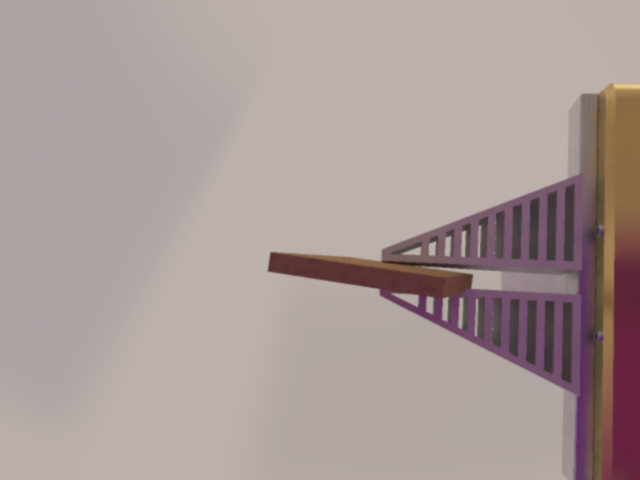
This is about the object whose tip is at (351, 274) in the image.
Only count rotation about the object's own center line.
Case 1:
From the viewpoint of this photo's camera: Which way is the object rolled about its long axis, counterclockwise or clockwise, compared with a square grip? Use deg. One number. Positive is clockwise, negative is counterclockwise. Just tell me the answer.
+6
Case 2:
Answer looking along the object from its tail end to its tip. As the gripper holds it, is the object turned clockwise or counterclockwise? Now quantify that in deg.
Counterclockwise, 6°
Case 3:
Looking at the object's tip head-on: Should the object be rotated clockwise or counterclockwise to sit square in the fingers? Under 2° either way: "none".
Counterclockwise
